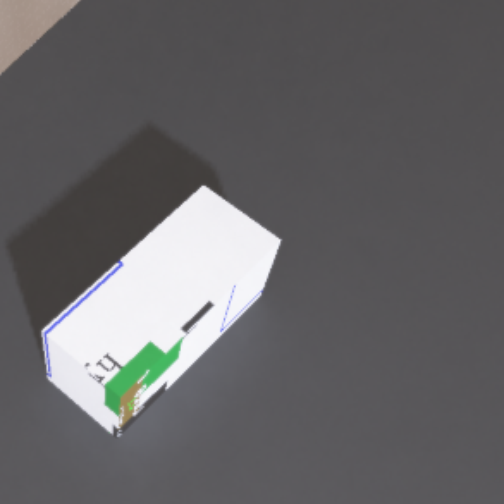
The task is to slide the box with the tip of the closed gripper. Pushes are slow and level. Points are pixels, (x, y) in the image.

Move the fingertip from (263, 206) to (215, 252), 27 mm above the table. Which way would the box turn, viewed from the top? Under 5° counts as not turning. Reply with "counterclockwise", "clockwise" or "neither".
neither
